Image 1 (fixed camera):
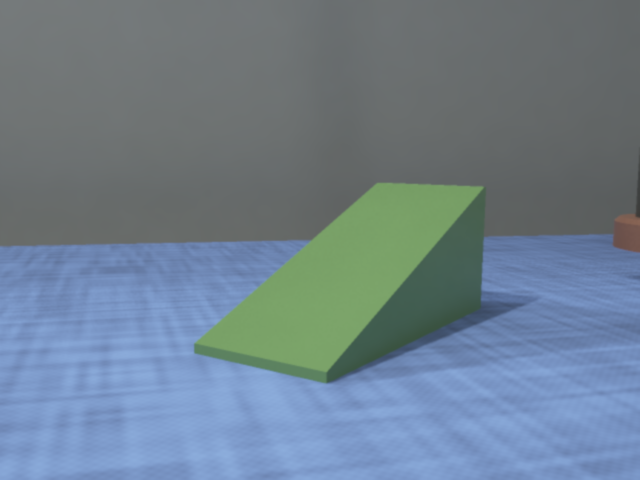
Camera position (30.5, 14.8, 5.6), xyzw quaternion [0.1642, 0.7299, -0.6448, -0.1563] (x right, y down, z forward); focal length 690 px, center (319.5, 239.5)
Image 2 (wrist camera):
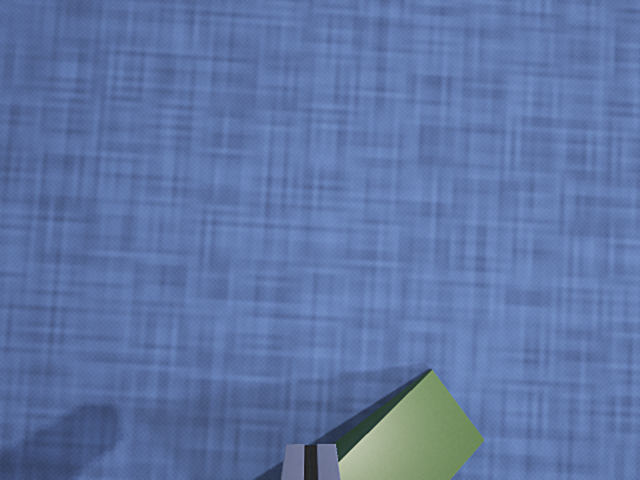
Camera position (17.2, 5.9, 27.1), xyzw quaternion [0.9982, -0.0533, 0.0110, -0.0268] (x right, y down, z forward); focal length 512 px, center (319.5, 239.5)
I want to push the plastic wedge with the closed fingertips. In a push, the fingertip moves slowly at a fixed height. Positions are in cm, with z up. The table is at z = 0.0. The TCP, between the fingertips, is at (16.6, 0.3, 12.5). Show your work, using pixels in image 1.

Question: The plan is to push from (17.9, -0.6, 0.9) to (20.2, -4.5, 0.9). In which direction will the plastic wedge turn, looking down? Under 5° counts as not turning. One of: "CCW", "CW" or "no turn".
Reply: Center of mass: (381, 274)
Path: (473, 323) to (339, 303)
Looking along the push, its line passes 2.3 cm left of the center of mass.
Pushing on the left turns it clockwise.
Answer: CW
